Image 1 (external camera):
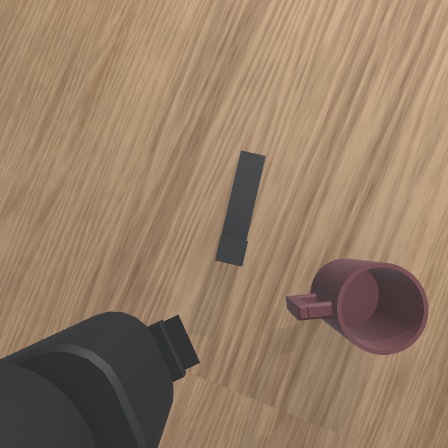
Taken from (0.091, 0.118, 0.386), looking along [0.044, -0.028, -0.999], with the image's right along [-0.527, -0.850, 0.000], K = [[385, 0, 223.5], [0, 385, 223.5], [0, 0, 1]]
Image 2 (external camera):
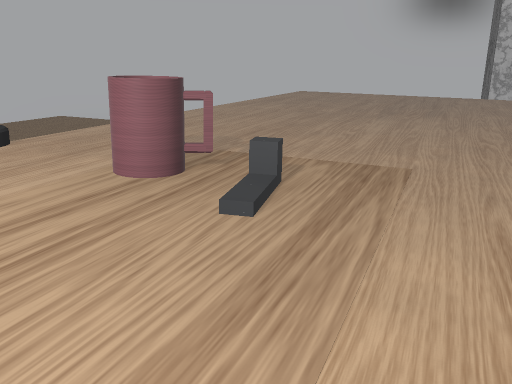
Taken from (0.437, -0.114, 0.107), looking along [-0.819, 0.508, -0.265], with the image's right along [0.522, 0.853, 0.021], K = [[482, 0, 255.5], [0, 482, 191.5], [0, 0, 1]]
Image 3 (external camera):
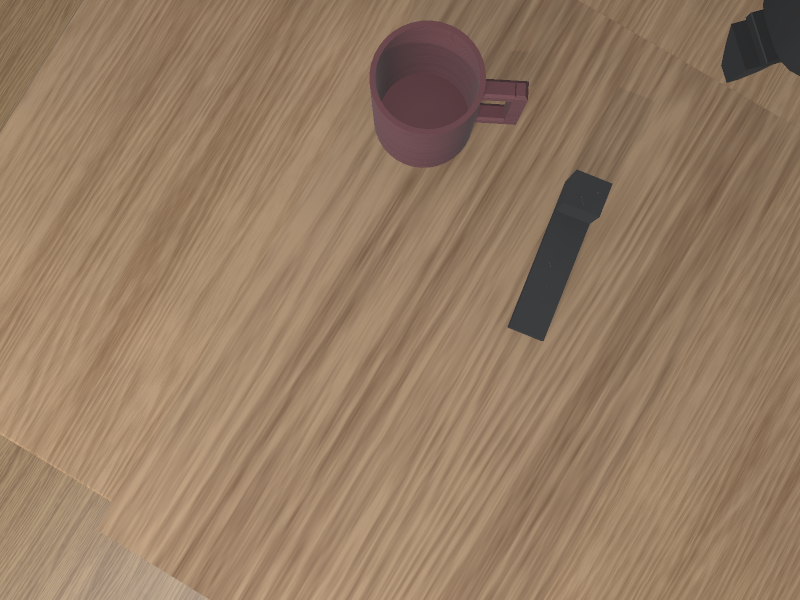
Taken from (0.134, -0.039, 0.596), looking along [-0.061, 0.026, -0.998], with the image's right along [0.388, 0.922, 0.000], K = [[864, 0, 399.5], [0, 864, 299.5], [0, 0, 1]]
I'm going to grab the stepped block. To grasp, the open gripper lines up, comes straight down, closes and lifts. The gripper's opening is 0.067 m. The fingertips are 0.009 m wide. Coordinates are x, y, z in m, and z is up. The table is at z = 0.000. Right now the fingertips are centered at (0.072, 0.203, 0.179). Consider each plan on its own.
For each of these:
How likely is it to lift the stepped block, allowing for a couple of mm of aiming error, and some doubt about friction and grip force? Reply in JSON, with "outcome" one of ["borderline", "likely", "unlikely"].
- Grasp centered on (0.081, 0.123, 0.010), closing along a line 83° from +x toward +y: {"outcome": "borderline"}
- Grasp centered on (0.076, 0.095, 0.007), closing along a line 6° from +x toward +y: {"outcome": "unlikely"}
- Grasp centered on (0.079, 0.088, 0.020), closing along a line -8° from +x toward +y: {"outcome": "unlikely"}
